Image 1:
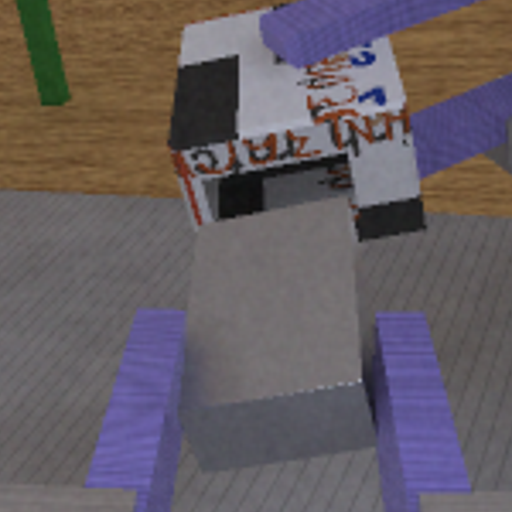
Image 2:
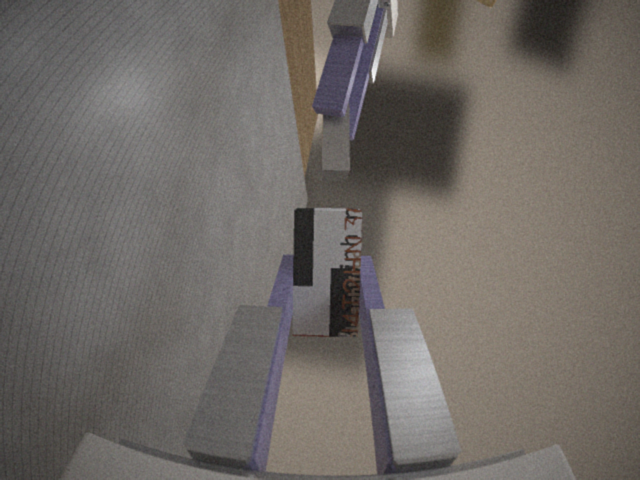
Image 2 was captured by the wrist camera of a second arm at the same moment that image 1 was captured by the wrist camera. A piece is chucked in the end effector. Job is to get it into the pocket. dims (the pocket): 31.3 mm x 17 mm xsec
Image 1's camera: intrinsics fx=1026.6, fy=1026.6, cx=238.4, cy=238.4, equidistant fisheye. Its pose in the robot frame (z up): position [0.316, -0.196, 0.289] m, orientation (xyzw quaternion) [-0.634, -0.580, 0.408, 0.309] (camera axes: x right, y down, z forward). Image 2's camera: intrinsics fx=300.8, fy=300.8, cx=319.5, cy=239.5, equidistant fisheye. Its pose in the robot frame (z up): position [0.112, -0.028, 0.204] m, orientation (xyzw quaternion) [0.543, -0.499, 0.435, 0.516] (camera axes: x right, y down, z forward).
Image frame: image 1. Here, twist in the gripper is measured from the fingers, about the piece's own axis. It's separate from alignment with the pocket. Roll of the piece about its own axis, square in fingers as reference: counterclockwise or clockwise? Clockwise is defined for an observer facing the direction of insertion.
Counterclockwise
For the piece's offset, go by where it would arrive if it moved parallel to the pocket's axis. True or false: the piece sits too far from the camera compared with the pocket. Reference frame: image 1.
False
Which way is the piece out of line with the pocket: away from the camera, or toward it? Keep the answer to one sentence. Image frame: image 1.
It is out of line toward the camera.
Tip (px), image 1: (281, 241)
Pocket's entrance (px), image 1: (281, 199)
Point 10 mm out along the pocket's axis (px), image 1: (283, 226)
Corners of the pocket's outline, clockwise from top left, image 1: (201, 180), (347, 152), (360, 218), (220, 244)
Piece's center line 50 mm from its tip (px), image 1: (279, 429)
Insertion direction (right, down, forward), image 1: [0.01, -0.58, 0.82]
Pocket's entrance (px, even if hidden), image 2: (326, 212)
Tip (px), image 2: (334, 176)
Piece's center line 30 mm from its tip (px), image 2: (334, 129)
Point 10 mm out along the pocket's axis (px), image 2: (326, 195)
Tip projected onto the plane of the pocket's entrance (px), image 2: (334, 212)
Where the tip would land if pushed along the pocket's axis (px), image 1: (278, 181)
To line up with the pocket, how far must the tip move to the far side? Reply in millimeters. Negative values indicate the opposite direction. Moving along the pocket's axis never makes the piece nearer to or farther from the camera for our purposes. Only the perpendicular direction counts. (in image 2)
0
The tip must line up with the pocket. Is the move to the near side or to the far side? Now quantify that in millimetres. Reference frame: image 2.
0 mm
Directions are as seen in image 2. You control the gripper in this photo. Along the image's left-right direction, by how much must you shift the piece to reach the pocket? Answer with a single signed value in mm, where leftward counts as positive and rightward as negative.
+5 mm
